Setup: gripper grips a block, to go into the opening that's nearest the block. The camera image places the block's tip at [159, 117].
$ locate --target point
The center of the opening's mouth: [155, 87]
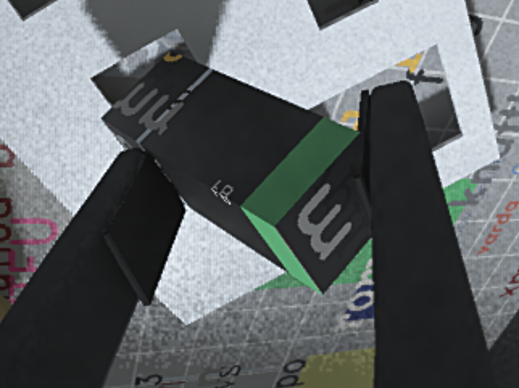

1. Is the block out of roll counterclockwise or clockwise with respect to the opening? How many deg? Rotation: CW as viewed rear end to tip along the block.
0°
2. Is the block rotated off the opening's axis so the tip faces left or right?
Left
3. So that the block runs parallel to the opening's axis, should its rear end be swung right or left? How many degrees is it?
25° left
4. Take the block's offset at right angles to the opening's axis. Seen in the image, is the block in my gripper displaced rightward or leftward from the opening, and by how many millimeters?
Leftward, 1.3 mm
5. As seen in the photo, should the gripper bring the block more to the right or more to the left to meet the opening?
It should bring it more to the right.
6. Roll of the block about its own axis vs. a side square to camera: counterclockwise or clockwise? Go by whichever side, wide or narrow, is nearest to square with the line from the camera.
Clockwise
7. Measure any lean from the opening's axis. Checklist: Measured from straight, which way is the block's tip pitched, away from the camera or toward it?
The tip is pitched 11° away from the camera.
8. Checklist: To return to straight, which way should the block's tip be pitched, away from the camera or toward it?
The tip should be pitched 11° toward the camera.
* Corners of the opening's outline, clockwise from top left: [89, 78], [177, 28], [218, 96], [137, 141]
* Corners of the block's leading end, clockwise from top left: [100, 118], [170, 50], [212, 116], [149, 180]
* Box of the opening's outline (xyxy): [89, 28, 218, 141]
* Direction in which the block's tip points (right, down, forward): [-0.76, -0.36, 0.54]
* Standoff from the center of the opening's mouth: 12.3 mm
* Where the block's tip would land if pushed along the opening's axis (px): [151, 90]
